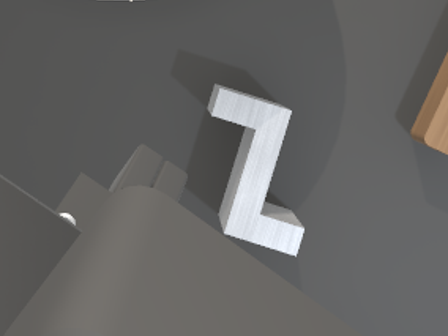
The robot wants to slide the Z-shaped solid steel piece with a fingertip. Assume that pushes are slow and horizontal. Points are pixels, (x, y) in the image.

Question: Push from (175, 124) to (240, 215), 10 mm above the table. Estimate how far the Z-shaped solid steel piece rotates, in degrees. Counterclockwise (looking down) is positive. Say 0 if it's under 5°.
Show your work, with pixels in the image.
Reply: In the image, it goes mostly down.
The center of mass is at (253, 165).
The push's line passes left of the center of mass.
Pushing down, left of the center of mass, turns it counterclockwise.
Answer: 24
